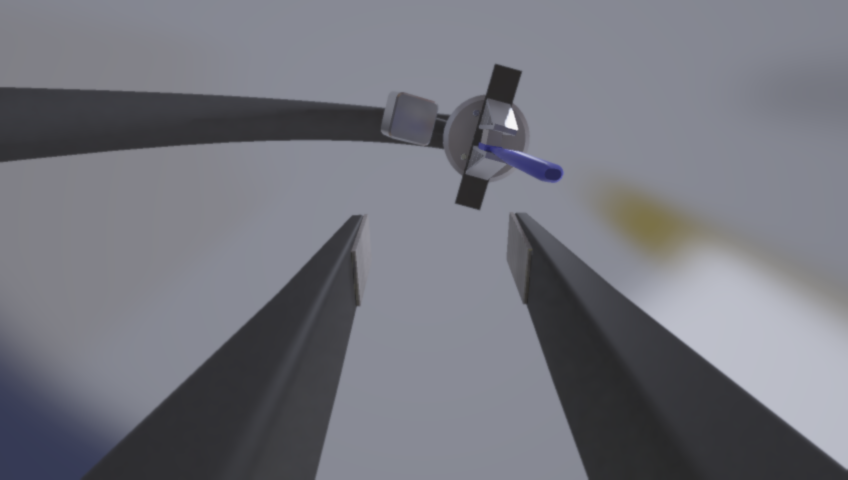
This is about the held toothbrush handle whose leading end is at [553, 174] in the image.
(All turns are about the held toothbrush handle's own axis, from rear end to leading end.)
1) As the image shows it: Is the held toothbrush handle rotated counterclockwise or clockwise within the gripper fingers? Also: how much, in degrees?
counterclockwise, 6°

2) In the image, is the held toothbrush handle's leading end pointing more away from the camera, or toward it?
toward
